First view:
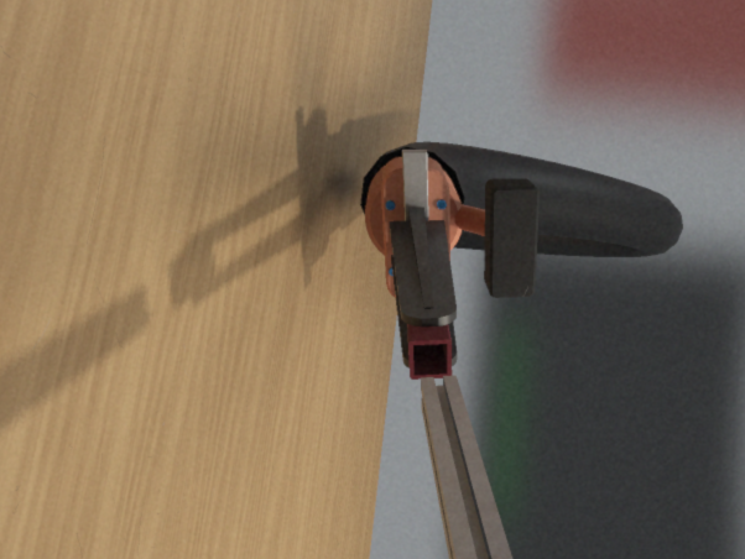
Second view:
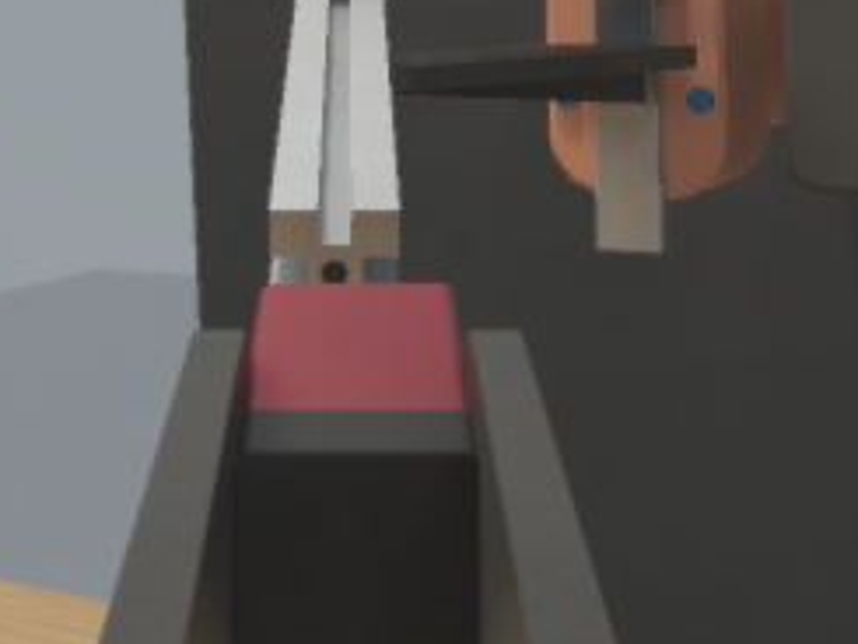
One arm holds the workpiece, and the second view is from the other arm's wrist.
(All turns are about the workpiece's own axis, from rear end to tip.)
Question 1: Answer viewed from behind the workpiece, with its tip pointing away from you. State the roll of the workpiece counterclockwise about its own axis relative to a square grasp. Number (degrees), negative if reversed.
0
